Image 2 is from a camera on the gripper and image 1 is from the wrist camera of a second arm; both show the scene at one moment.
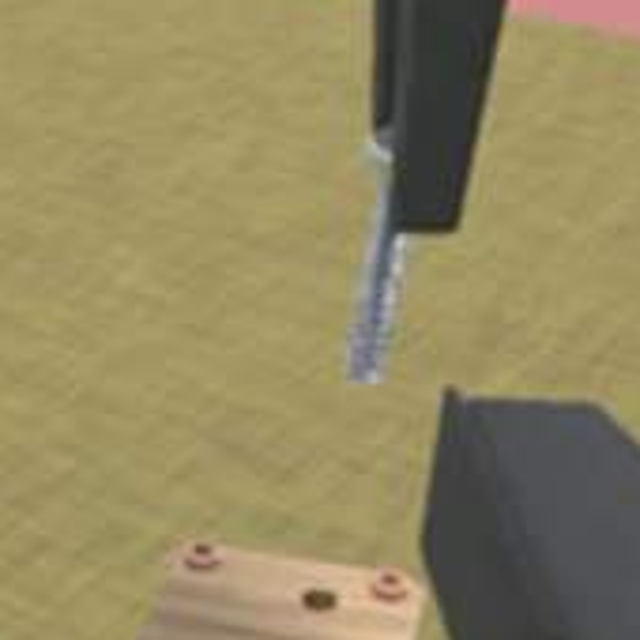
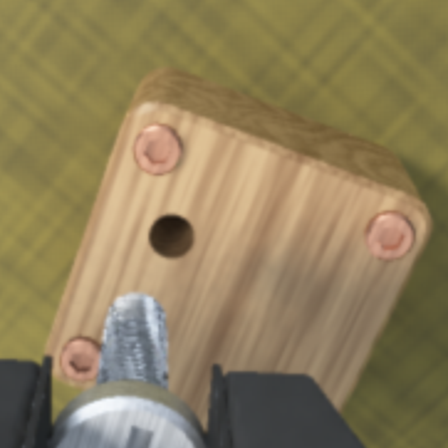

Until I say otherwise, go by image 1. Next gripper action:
Swing the gripped part's back end 6° left and 2° to the far side, pivoting on its tip. Move the gripped part 4.0 mm left and 2.4 mm to the near side. Then push it straight in.
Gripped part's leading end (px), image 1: (361, 374)
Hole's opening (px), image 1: (319, 600)
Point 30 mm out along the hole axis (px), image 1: (329, 447)
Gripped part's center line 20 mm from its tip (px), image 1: (385, 259)
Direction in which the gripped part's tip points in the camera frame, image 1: [-0.07, 0.79, 0.60]
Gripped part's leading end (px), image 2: (136, 320)
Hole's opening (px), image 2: (171, 236)
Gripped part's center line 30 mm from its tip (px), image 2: (129, 433)
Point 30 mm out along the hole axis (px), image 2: (158, 317)
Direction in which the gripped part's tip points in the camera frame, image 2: [0.02, -0.36, 0.93]
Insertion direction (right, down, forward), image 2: [0.08, -0.45, 0.89]
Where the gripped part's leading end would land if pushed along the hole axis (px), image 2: (160, 204)
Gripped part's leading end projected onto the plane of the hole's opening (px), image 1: (344, 593)

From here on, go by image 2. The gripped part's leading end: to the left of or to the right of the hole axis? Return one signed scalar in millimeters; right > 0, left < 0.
-2.2

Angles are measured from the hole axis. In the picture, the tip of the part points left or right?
left

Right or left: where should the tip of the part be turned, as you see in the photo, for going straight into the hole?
right
